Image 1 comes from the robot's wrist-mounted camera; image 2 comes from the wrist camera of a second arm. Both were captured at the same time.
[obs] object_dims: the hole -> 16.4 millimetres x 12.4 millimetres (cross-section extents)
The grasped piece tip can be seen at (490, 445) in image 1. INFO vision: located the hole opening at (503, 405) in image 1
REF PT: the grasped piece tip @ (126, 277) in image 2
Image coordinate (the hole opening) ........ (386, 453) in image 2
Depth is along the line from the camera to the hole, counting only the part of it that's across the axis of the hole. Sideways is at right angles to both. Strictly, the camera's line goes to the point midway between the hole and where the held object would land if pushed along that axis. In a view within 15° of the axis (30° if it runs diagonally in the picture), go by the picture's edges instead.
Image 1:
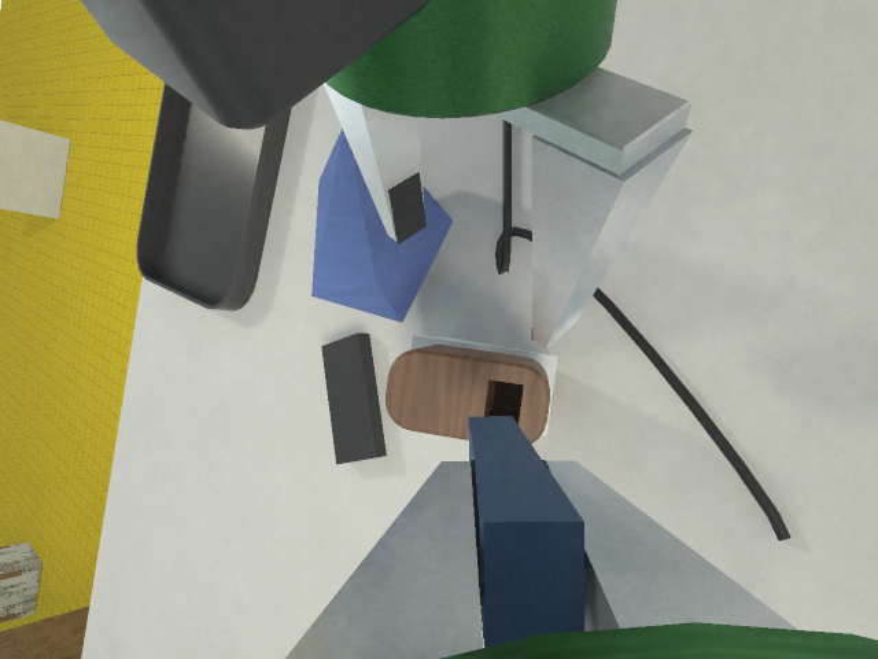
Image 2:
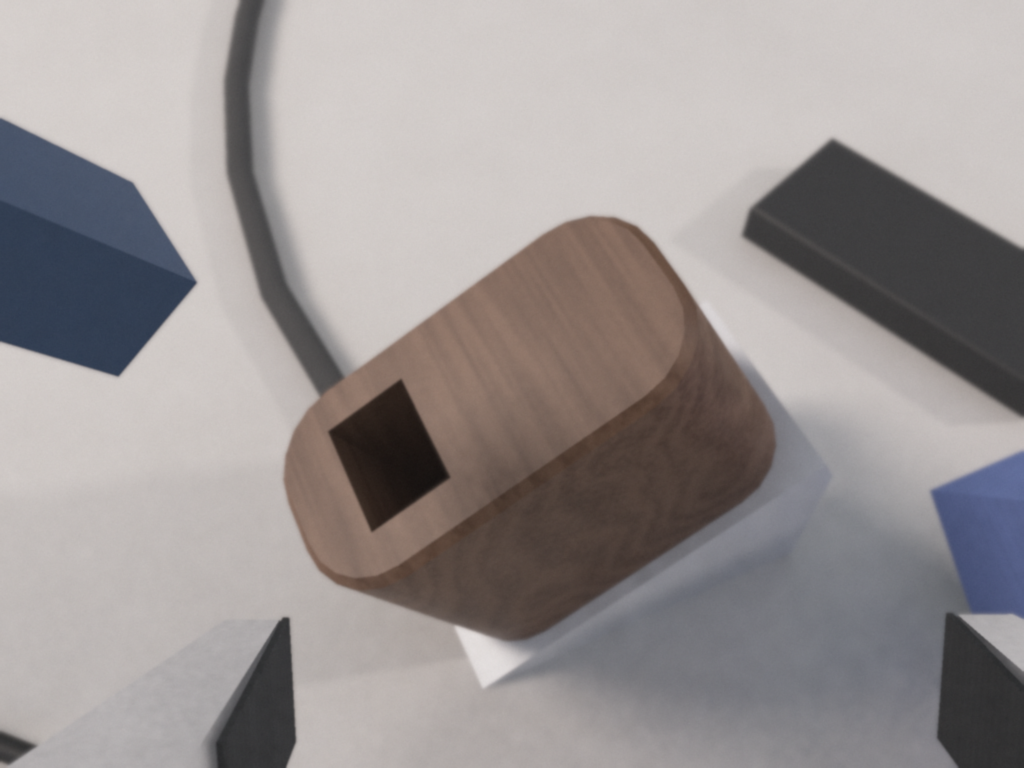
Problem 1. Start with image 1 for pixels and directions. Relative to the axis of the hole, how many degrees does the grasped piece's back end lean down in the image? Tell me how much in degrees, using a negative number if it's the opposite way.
-1.3
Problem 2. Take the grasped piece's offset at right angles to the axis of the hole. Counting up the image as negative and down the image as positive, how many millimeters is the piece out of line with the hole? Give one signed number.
+4.7 mm
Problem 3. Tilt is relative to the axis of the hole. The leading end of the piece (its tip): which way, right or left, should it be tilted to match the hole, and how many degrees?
Right, 8.1°
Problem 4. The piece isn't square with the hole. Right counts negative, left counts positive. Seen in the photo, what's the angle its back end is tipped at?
-8.1°
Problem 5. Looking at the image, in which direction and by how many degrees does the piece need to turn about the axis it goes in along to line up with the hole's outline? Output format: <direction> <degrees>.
clockwise 8.3
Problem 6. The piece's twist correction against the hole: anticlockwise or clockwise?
The twist correction is clockwise.
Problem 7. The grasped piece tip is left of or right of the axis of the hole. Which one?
Left
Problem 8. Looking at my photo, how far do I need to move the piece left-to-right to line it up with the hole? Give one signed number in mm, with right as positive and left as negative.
+0.6 mm
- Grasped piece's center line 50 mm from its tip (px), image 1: (505, 495)
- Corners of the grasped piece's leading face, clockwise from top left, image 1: (468, 416), (512, 416), (512, 474), (469, 474)
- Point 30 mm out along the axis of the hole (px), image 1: (496, 419)
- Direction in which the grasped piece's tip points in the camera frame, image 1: [0.01, 0.00, 1.00]
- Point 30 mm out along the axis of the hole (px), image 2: (239, 369)
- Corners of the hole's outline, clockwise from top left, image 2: (327, 431), (401, 378), (450, 477), (371, 532)
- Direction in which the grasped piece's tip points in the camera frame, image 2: [0.50, 0.23, 0.83]
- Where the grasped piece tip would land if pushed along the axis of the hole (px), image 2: (373, 425)
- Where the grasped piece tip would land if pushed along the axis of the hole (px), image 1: (501, 418)
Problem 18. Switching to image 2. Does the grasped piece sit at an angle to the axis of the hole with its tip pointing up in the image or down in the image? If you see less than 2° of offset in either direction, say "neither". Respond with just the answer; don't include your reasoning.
Up
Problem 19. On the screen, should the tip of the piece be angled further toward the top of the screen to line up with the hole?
No
